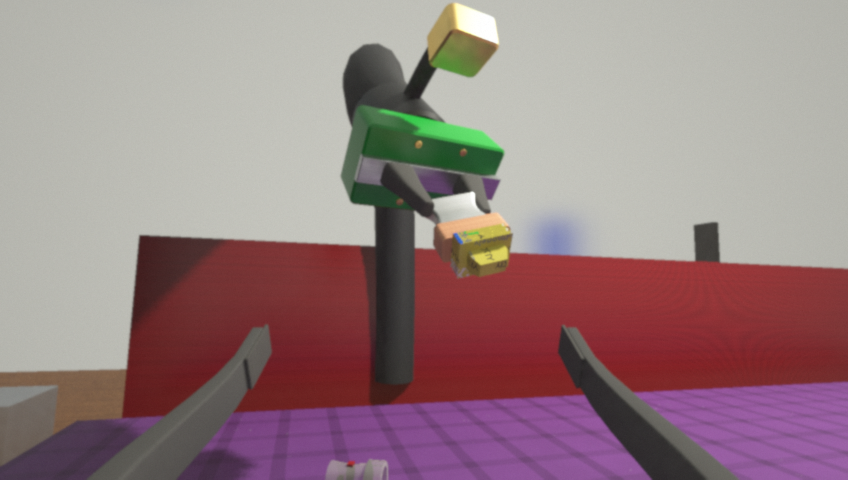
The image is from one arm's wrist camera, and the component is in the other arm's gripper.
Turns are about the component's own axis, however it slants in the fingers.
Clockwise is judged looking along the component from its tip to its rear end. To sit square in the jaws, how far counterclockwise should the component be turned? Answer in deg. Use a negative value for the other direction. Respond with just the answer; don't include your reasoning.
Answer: -19
